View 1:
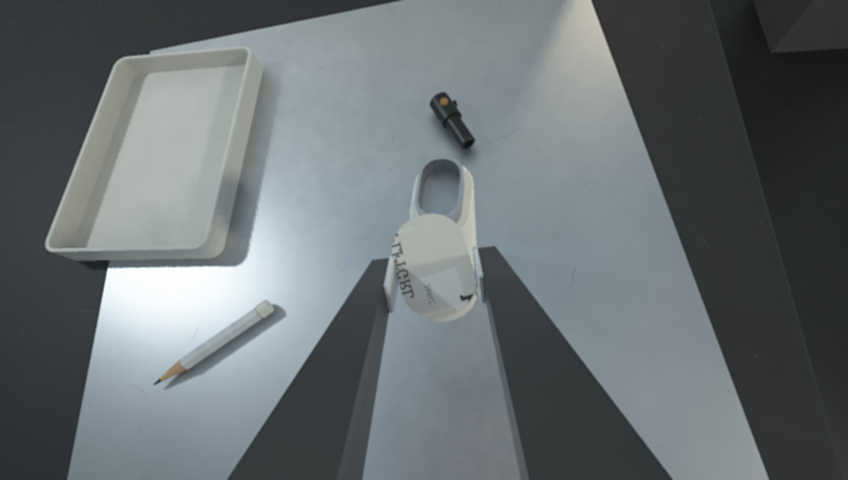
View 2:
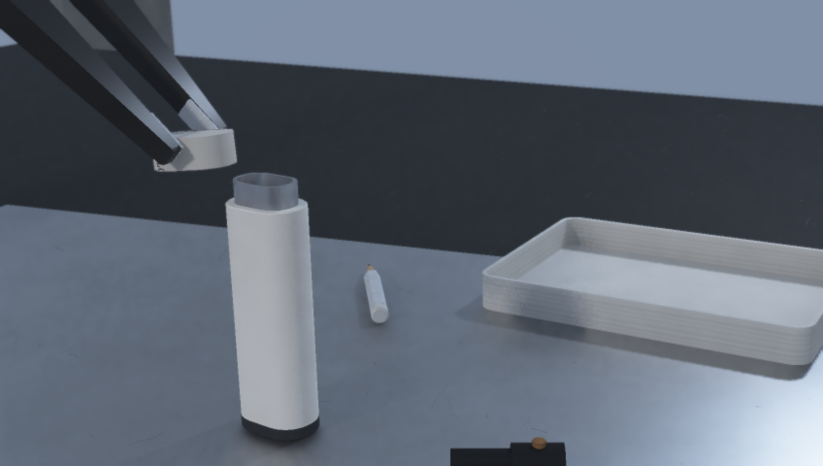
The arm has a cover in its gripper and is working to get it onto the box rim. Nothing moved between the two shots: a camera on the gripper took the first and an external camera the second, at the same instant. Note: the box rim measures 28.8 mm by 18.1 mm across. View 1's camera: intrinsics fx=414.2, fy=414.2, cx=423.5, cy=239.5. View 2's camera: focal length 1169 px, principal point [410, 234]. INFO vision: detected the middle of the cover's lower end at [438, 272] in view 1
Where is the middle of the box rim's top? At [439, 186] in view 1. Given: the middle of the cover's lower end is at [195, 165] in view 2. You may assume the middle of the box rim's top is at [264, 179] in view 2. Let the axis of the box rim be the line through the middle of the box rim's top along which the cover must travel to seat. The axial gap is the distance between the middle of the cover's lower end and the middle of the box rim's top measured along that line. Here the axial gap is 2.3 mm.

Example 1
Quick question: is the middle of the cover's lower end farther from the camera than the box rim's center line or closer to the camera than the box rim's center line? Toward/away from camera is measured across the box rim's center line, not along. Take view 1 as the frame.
closer

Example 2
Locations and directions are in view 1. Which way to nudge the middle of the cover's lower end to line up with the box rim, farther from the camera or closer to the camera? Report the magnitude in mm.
35.5 mm farther

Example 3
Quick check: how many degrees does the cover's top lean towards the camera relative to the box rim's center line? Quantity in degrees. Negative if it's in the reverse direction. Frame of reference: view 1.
5

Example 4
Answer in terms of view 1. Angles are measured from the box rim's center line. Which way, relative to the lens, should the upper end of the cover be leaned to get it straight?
Away from the lens

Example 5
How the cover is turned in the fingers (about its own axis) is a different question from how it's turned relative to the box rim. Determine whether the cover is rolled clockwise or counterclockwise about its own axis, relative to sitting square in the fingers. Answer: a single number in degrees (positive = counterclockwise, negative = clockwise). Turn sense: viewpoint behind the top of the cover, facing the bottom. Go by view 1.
10

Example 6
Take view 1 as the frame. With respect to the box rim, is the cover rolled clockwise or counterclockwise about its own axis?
counterclockwise

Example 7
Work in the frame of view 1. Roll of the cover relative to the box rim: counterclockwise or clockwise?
counterclockwise

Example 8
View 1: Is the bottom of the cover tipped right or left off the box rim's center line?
right
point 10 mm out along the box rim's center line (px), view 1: [436, 173]
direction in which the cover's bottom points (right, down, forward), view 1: [0.18, 0.27, 0.95]
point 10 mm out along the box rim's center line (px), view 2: [263, 156]
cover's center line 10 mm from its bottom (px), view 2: [192, 142]
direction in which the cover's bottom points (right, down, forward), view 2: [0.09, 0.97, 0.21]
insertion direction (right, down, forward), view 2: [0.02, 0.95, 0.30]
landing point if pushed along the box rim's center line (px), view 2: [196, 170]
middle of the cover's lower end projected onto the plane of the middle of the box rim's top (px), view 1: [439, 274]
